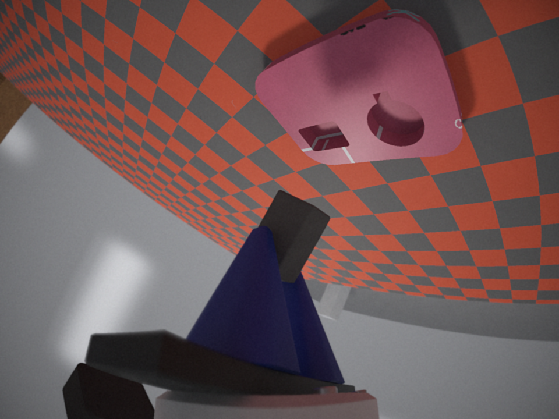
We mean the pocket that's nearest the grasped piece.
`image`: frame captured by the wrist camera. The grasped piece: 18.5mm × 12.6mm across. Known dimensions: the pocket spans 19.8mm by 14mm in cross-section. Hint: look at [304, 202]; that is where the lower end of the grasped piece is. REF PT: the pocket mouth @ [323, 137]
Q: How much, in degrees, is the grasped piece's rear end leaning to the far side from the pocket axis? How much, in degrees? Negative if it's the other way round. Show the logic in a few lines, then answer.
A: If it were straight, the grasped piece would be seen about 64° from end-on
It's seen about 86° from end-on
Its rear end leans 86 - 64 = 22° to the far side, so its leading end points to the near side
=> +22
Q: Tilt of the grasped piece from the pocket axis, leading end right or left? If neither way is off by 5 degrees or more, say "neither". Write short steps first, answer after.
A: Leading end at [304, 202]
20 mm back along its center line: [277, 251]
If it were straight, that would be at [281, 251]
The difference has a component of 2.8 px left
At about 2.89 px/mm, that's 2.8 / 2.89 = 1.0 mm
Its rear end leans asin(1.0 / 20) = 3° that way, so its leading end points right
=> neither
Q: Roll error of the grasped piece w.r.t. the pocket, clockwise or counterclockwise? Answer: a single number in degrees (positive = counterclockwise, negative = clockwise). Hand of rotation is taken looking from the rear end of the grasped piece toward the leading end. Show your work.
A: Across its leading end, its midline runs from [289, 195] to [322, 211]
Matched to the pocket, that would run from [291, 196] to [320, 209]
So it's rolled about 9° clockwise
=> -9
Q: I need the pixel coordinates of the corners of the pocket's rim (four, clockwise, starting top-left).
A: [296, 129], [334, 120], [350, 146], [314, 151]
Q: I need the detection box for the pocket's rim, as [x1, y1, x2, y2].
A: [296, 120, 350, 151]
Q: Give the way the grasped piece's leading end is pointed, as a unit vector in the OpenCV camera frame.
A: [0.49, -0.87, 0.00]
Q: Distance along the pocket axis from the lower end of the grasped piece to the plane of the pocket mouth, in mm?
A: 31.6 mm
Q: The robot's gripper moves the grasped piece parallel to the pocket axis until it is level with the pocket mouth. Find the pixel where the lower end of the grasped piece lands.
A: [333, 141]
